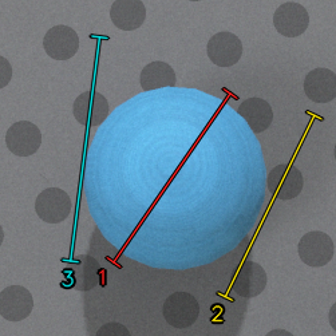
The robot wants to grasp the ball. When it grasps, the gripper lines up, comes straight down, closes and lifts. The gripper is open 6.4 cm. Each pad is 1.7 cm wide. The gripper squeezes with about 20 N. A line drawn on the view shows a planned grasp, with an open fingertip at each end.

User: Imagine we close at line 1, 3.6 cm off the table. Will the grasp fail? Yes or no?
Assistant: No
